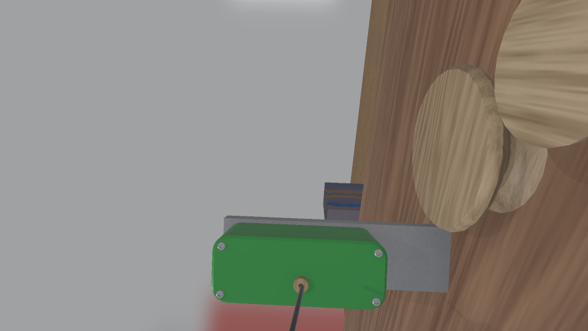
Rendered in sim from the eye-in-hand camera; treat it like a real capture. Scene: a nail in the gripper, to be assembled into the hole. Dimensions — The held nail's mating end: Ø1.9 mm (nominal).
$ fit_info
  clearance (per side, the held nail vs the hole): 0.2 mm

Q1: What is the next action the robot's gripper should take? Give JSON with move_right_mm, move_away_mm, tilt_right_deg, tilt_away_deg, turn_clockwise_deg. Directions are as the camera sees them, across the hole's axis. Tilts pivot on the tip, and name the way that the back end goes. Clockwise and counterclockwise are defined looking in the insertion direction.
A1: {"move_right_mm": -0.9, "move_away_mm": 11.4, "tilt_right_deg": 5, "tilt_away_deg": 2, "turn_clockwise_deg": 0}
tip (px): (302, 284)
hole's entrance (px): (300, 286)
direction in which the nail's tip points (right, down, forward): [0.12, 0.01, 0.99]
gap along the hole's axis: 25.4 mm
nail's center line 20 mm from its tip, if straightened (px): (303, 307)
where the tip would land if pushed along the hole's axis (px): (302, 264)
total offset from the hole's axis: 11.4 mm
